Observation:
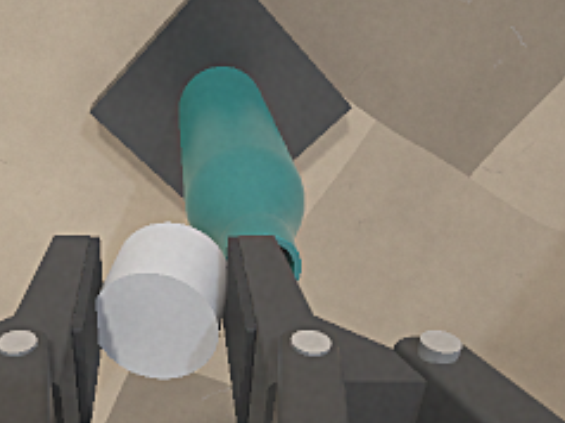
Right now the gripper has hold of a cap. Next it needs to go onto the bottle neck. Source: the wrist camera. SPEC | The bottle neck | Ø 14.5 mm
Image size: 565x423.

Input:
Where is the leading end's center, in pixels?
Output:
x=172, y=273
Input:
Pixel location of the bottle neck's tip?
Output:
x=262, y=271
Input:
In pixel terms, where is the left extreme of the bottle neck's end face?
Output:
x=222, y=276
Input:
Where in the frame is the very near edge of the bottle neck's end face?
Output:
x=258, y=235
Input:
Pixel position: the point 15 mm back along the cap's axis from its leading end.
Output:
x=156, y=322
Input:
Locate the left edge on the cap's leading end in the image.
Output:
x=118, y=276
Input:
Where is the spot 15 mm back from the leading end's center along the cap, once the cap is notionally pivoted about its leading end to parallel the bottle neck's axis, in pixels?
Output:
x=173, y=321
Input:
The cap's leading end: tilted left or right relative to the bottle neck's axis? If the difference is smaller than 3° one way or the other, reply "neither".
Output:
right
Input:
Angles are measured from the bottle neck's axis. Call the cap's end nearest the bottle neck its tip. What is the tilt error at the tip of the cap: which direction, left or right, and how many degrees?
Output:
Right, 11°
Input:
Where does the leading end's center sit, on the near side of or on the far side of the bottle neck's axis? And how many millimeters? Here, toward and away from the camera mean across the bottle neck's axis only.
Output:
near side, 4.4 mm
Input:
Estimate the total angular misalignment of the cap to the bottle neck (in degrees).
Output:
11°
